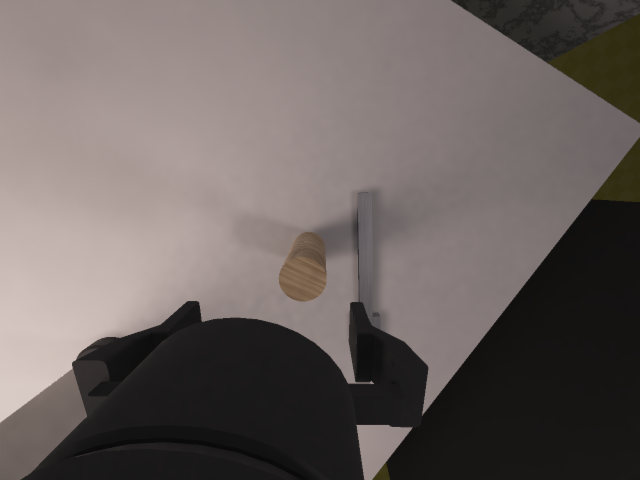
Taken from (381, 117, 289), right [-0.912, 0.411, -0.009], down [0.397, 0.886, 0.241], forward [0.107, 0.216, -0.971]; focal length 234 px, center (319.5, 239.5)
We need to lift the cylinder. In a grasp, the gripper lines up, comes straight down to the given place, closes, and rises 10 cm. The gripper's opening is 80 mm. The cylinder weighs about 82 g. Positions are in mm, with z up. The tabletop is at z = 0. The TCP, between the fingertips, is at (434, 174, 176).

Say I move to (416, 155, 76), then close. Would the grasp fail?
Yes

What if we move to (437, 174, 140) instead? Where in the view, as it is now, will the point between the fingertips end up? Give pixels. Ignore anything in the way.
(282, 293)

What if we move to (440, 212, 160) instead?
(298, 358)

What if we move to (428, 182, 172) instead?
(293, 325)

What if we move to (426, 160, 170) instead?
(280, 289)

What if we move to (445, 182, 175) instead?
(265, 340)

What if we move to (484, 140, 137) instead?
(201, 275)

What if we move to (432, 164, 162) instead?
(276, 293)

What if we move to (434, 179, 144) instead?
(288, 301)
